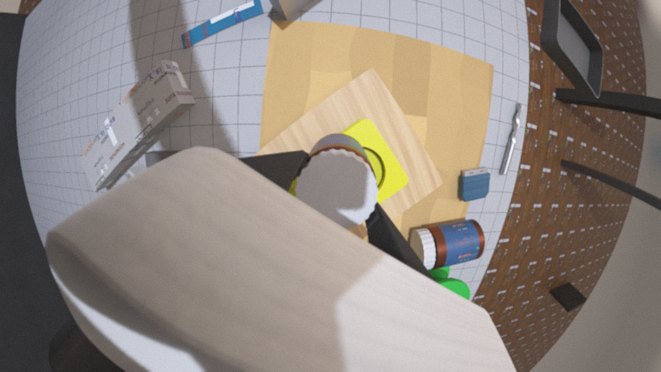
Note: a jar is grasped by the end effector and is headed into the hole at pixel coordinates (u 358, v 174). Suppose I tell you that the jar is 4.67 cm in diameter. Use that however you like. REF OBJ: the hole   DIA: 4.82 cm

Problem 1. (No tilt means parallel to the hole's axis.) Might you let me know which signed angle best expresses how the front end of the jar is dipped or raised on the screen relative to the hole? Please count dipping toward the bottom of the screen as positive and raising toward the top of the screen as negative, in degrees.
-2°

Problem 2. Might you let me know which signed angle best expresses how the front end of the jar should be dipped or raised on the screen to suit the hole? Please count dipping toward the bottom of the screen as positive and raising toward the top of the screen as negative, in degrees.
+2°

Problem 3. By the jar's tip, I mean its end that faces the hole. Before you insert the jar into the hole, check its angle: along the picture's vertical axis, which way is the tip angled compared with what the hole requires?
Up

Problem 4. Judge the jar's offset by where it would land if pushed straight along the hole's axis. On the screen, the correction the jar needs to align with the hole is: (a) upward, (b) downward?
(b) downward

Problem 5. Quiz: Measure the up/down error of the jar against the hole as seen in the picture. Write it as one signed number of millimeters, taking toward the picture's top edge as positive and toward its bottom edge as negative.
+12 mm

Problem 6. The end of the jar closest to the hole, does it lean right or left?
It leans right.

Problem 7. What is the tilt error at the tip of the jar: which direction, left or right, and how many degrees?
Right, 4°

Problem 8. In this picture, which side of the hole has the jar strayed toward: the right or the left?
It has strayed toward the left.

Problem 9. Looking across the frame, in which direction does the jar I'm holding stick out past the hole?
To the left.

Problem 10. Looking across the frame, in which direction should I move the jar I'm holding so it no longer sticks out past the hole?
To the right.
